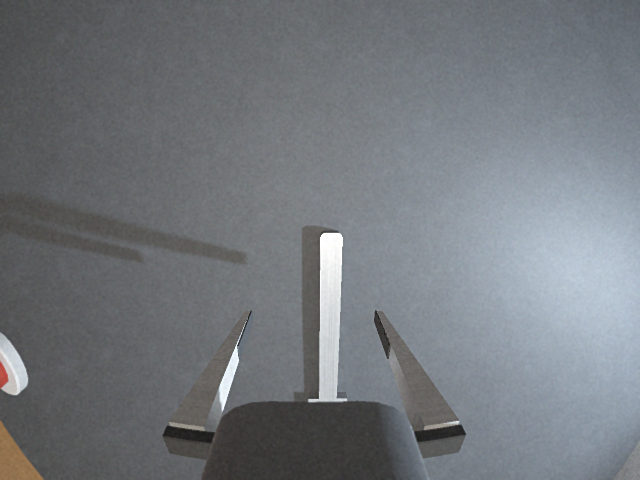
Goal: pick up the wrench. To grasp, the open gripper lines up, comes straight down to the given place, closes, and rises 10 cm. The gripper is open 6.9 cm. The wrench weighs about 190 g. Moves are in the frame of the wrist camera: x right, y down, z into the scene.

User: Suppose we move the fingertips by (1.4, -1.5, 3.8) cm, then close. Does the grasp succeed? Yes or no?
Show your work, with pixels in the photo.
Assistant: Open fingertips: (283, 281) and (385, 281)
Their height above the table: 1.3 cm
Way in: clear.
Between the pads: nothing. They close 0.5 cm short of it.
Answer: No

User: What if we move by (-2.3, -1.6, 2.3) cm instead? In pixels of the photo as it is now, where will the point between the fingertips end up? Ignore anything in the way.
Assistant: (278, 282)

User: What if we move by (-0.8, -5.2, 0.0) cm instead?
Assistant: (298, 224)

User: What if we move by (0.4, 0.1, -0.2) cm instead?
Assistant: (319, 319)
